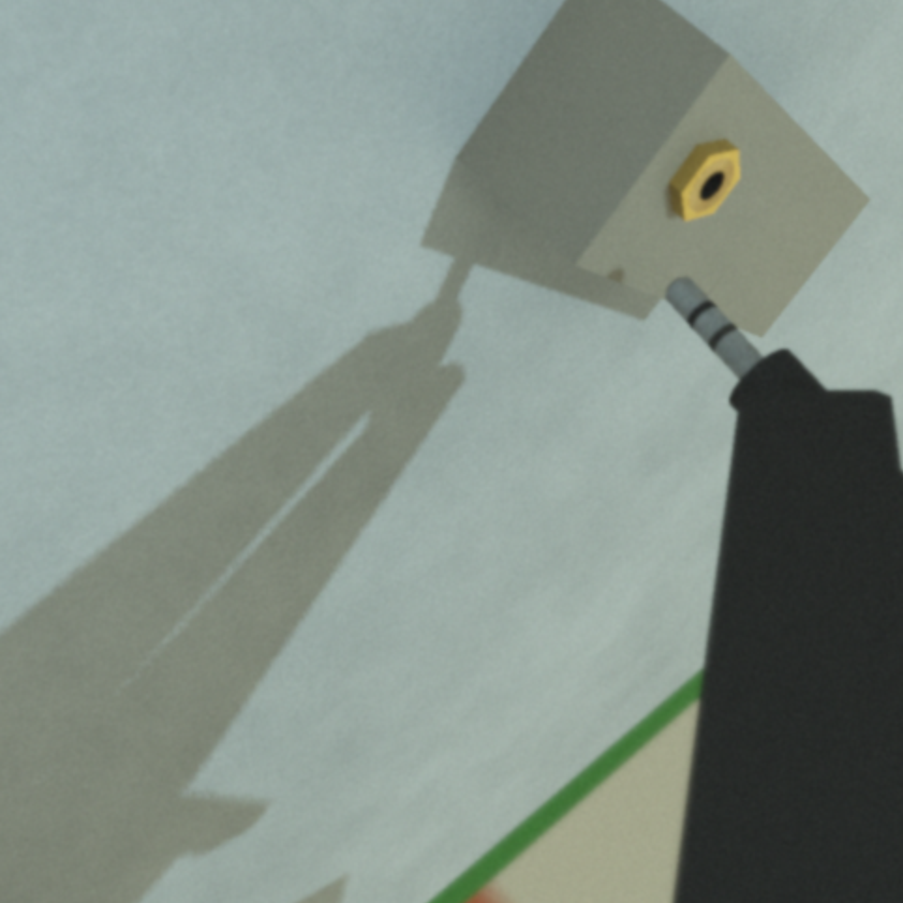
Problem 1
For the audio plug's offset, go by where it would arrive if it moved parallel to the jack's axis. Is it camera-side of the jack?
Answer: Yes.
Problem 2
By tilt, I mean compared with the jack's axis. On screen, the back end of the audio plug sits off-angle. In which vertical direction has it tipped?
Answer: Down
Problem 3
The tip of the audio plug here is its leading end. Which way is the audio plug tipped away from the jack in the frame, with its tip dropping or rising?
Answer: rising
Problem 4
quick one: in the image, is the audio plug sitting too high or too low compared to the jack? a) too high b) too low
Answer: b
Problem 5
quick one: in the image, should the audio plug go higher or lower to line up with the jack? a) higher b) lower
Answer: a
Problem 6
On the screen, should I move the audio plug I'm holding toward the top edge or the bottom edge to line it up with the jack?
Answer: top
